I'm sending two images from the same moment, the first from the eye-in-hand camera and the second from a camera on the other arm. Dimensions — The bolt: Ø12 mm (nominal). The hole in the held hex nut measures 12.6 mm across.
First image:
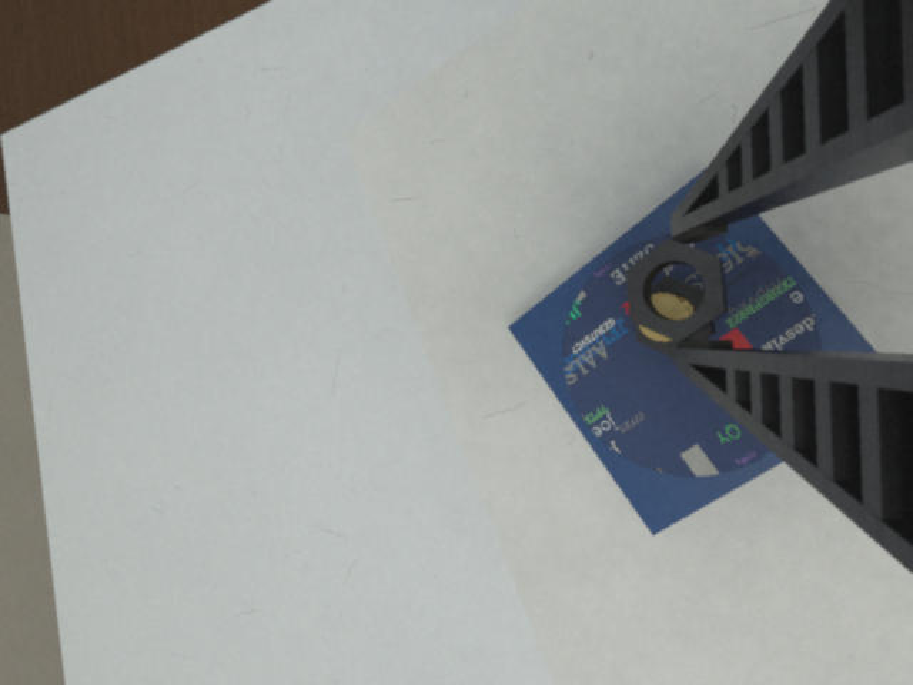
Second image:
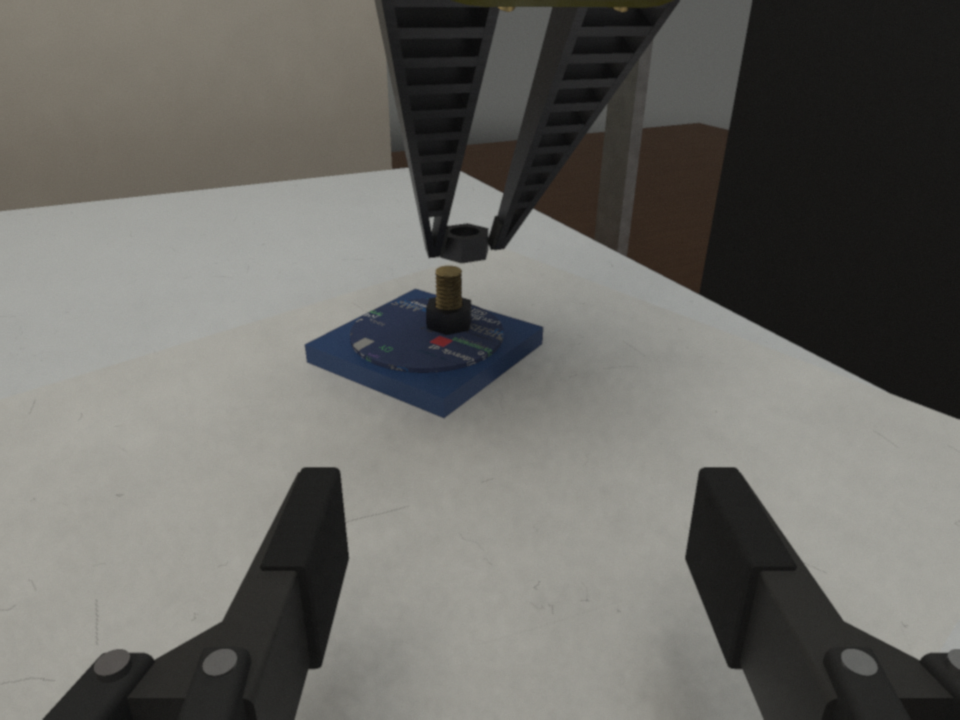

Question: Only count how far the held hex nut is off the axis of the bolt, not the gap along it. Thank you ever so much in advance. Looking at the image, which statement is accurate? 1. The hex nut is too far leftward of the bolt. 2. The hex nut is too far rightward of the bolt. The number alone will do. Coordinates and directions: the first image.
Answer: 2

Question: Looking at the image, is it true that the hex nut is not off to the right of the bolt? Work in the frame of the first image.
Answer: No

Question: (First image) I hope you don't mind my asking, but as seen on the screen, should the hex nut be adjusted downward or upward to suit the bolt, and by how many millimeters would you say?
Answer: Downward, 5.7 mm
